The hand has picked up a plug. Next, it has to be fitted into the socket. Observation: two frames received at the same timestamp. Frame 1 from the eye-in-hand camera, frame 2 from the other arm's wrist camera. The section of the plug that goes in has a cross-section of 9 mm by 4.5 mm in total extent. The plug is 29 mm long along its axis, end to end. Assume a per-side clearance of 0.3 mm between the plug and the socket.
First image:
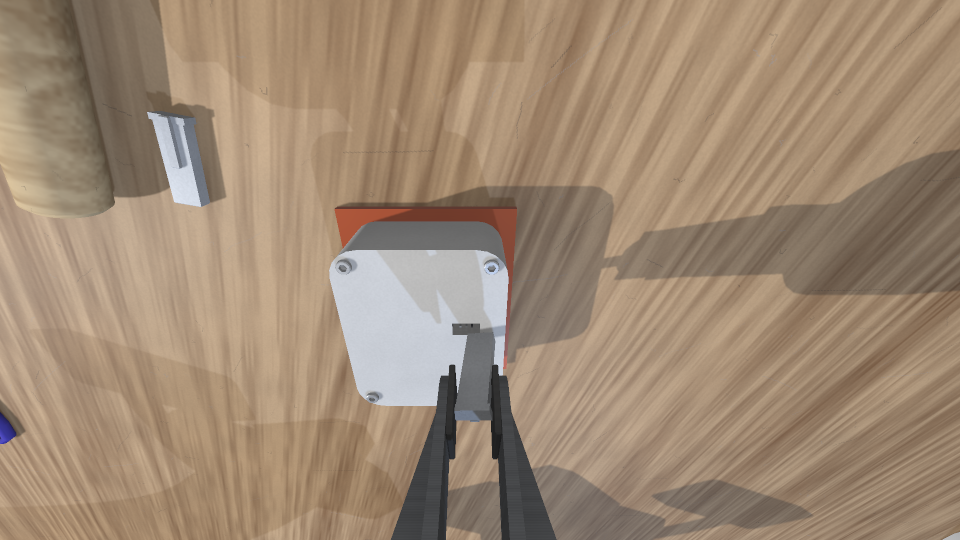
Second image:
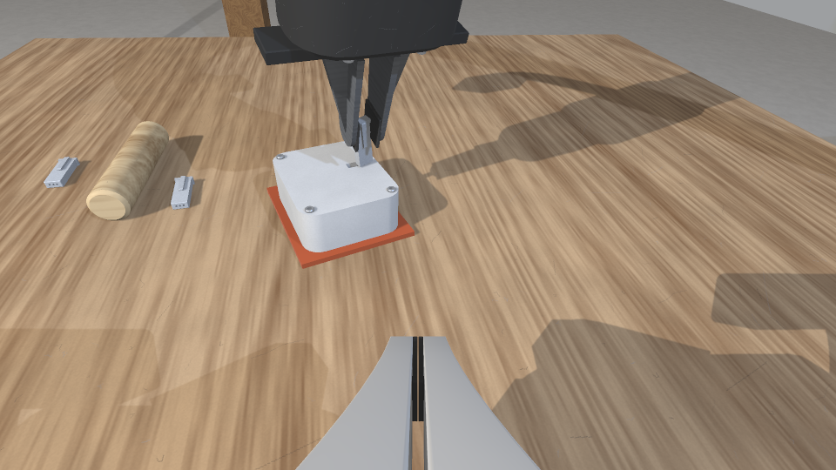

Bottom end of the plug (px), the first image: (481, 336)
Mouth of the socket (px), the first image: (466, 329)
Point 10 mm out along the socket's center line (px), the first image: (465, 349)
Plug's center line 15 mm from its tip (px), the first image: (477, 372)
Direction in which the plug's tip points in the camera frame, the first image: [0.11, -0.60, 0.79]
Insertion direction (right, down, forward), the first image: [0.00, -0.49, 0.87]
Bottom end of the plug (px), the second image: (364, 162)
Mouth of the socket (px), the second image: (354, 164)
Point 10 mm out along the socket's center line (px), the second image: (353, 149)
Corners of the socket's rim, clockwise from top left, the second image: (345, 164), (360, 160), (363, 164), (348, 168)
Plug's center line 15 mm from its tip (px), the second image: (362, 141)
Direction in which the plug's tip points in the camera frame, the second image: [-0.01, 0.66, 0.75]
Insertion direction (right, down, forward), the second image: [-0.05, 0.77, 0.63]
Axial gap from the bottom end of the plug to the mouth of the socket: 1.2 mm
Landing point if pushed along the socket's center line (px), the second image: (364, 164)
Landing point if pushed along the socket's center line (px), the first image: (481, 334)
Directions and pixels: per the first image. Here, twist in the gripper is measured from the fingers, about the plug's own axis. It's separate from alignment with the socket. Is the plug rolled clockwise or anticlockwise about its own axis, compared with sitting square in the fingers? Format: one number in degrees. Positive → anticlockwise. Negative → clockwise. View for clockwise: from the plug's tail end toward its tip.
11
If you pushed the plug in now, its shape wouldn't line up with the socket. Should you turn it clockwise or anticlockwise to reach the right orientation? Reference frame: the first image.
Turn it clockwise.
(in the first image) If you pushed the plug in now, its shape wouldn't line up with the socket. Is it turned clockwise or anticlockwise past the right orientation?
It's turned anticlockwise past it.
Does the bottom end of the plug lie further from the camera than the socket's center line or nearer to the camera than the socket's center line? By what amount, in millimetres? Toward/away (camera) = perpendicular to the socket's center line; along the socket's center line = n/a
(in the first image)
Further, 2.3 mm
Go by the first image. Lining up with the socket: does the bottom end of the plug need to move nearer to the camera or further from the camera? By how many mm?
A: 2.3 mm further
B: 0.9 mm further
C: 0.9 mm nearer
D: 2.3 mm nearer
D
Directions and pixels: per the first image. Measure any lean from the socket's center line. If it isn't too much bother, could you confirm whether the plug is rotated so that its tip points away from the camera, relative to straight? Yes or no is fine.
No
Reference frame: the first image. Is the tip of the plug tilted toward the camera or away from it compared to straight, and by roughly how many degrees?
Toward the camera, 7°
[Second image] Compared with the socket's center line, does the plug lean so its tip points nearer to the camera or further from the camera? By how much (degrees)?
Further, 9°
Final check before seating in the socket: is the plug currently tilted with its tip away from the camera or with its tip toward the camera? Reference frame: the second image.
It is tilted with its tip 9° away from the camera.
